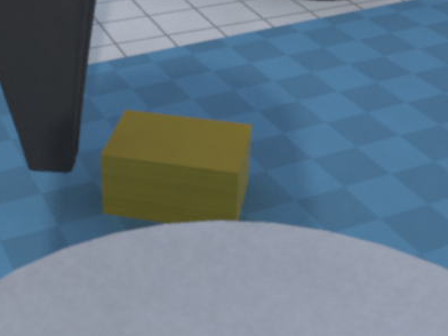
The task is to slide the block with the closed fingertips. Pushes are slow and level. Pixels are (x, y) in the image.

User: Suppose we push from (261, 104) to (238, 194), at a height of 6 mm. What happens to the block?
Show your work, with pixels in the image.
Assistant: In the image, it goes mostly down.
The center of mass is at (177, 168). Projected to the push's height, it's at (177, 184).
The push's line passes right of the center of mass.
Pushing down, right of the center of mass, turns it clockwise.
Answer: It slides, and turns clockwise by about 50° (seen from above).
